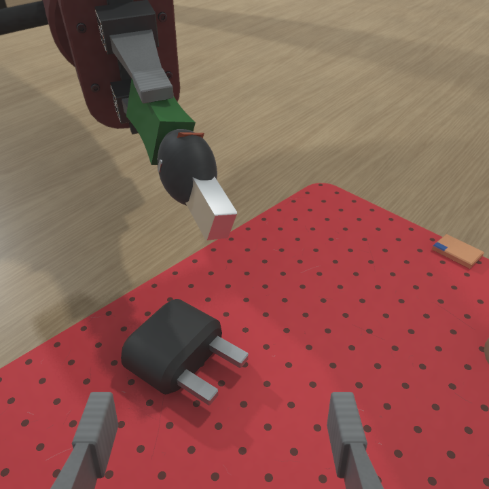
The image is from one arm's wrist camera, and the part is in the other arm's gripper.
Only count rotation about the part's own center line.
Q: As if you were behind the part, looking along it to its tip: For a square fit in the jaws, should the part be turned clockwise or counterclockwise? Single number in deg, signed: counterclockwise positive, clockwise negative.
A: -17
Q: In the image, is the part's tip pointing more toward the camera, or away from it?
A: Toward
